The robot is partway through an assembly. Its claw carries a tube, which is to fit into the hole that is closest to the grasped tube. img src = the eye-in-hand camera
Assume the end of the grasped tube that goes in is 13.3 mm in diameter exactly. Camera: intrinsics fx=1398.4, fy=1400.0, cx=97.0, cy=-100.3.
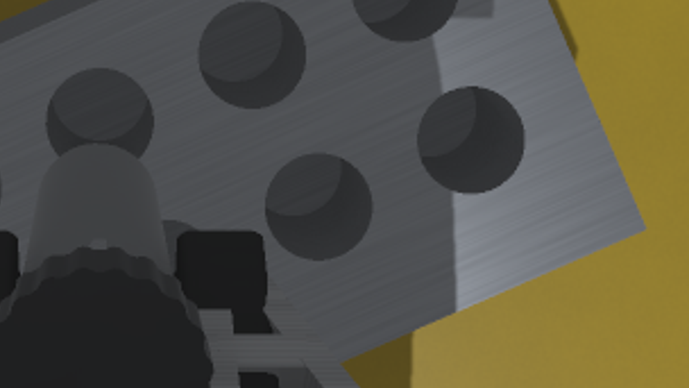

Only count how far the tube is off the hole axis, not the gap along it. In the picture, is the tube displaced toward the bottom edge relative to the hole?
Yes
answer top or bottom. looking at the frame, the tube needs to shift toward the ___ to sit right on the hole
top
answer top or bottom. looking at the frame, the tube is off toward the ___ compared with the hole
bottom
